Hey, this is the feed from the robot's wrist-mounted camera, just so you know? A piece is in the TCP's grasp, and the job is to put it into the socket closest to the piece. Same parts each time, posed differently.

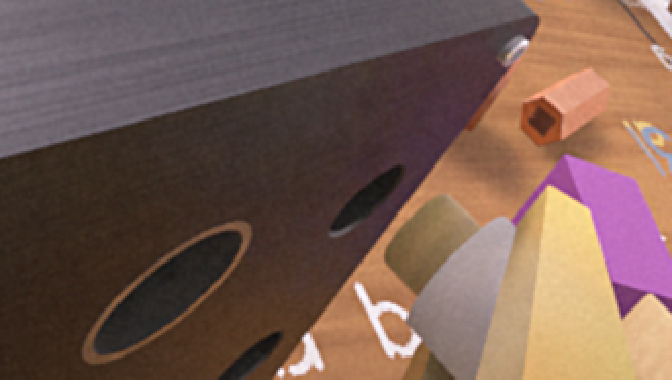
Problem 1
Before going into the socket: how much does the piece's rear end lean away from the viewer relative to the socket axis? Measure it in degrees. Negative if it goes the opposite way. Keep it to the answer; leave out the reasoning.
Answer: -1
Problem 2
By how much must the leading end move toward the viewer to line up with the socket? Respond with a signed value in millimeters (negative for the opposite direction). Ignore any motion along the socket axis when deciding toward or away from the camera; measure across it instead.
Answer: 1
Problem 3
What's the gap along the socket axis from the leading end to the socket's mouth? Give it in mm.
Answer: 6 mm

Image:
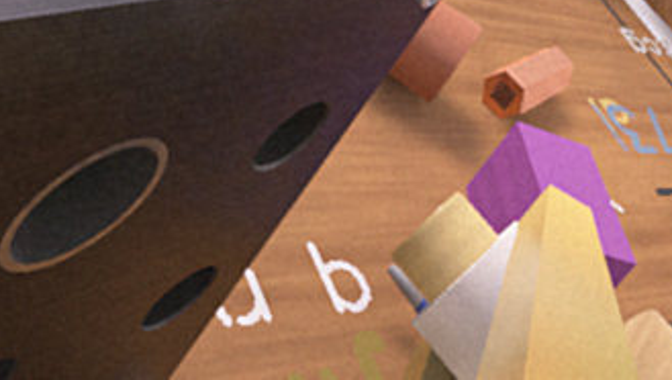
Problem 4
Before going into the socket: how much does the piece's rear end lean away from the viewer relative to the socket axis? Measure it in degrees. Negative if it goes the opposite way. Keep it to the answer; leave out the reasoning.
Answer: 11
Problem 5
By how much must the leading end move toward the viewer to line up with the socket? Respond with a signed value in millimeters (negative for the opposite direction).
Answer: -3
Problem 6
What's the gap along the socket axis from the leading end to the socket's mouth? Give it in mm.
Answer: 21 mm

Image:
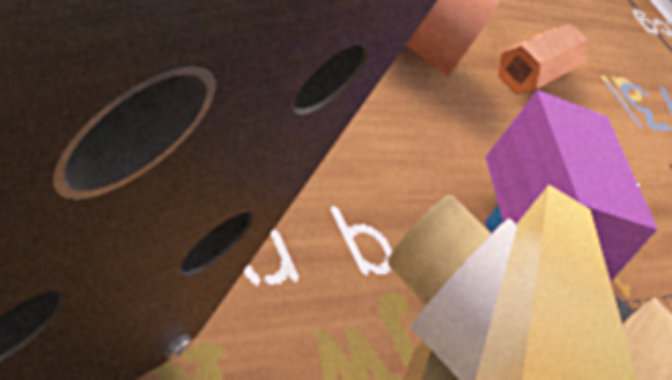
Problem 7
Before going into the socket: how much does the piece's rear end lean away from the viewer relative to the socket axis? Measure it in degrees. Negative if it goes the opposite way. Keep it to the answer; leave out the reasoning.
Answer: 6
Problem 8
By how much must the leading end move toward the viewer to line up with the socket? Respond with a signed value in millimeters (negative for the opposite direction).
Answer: -1
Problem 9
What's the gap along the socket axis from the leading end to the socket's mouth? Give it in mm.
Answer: 23 mm

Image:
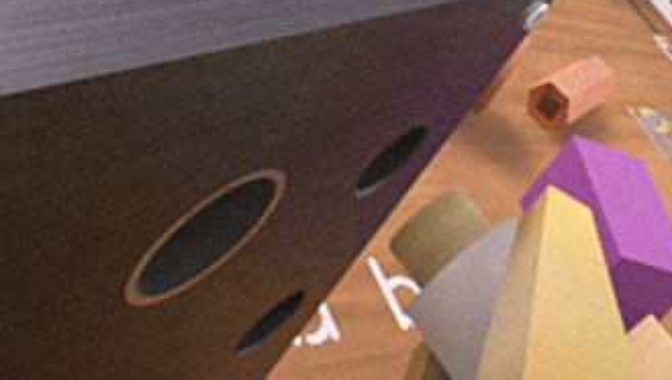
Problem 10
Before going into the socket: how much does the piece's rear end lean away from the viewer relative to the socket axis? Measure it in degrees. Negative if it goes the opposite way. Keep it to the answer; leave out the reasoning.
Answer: 3
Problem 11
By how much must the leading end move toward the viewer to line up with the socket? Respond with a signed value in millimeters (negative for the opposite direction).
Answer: -2
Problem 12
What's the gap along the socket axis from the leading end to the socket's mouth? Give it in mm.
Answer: 9 mm

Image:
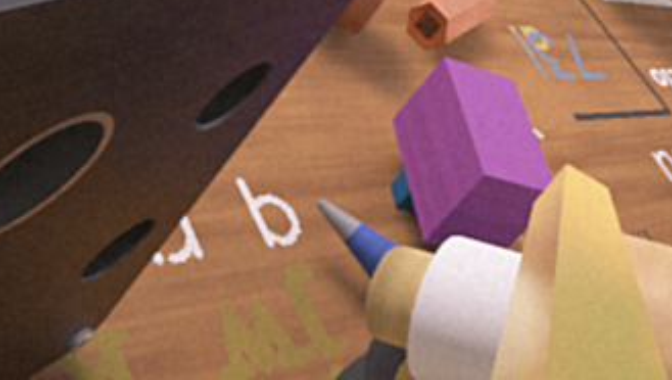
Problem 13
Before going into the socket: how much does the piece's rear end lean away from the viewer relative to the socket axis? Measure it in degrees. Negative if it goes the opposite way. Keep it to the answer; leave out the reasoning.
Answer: -21
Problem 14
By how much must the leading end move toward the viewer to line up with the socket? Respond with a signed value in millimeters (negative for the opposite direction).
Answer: 2
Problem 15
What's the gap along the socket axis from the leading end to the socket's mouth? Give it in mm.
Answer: 32 mm

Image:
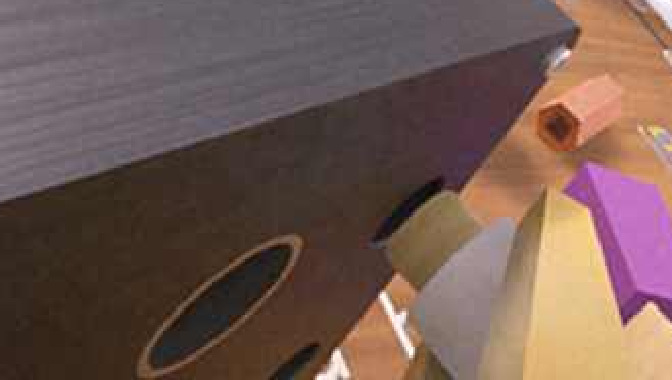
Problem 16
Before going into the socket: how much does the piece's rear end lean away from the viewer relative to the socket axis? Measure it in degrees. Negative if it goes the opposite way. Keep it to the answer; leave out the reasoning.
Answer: 0
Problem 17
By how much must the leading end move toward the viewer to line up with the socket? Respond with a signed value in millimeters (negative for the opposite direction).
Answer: 0
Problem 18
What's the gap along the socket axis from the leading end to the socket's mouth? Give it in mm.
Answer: 2 mm
